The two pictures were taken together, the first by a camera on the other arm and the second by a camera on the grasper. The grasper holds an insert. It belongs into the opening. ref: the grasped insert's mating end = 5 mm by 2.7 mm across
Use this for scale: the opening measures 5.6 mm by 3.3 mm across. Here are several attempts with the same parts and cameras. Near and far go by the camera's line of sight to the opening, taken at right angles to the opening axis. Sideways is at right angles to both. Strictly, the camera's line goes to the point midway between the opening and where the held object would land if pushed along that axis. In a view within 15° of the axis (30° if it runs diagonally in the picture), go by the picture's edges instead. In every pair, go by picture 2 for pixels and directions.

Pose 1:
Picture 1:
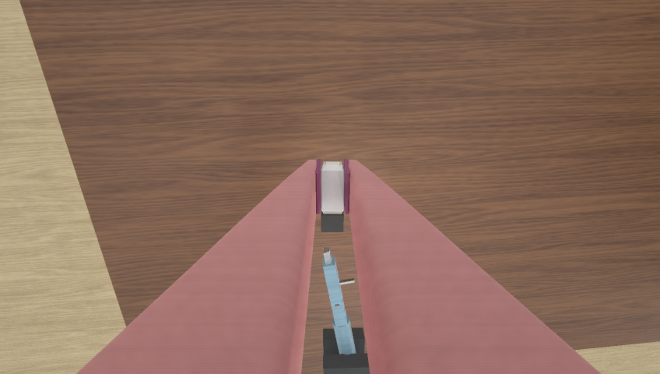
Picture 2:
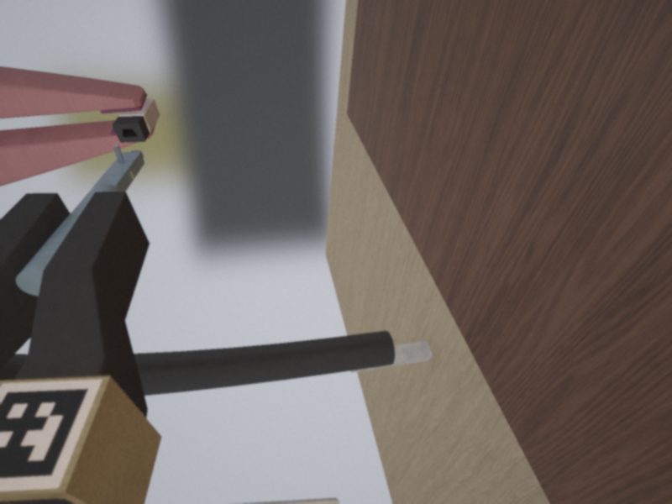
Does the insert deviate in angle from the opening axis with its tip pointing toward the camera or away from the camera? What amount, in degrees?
Away, 11 degrees
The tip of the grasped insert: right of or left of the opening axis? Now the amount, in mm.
Right, 5.8 mm
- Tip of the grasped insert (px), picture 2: (137, 153)
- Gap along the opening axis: 11.7 mm

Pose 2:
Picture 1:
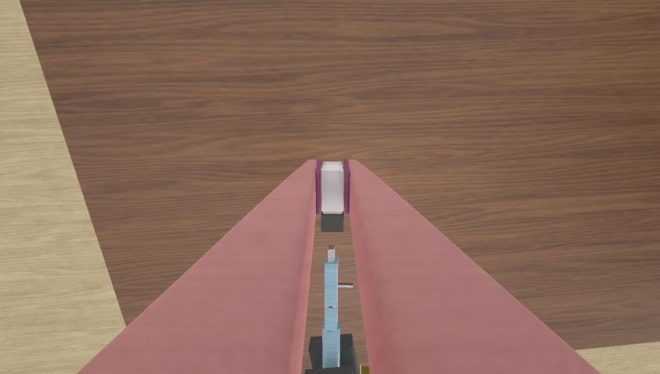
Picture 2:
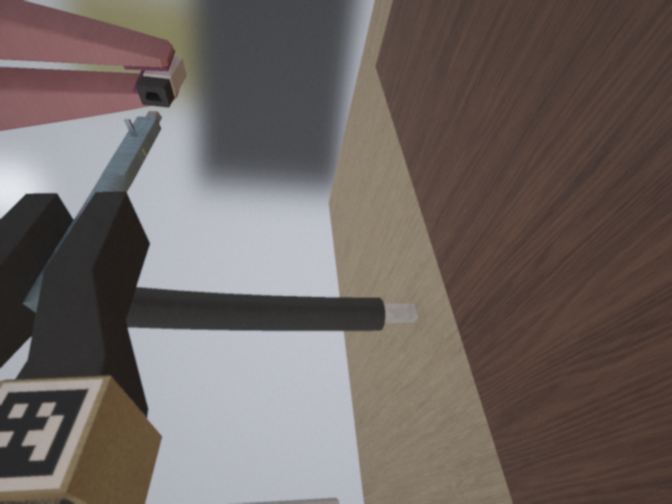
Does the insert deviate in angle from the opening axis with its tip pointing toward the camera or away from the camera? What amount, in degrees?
0 degrees
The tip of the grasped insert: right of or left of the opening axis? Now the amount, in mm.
Right, 3.2 mm
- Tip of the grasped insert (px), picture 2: (154, 114)
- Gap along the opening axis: 9.7 mm
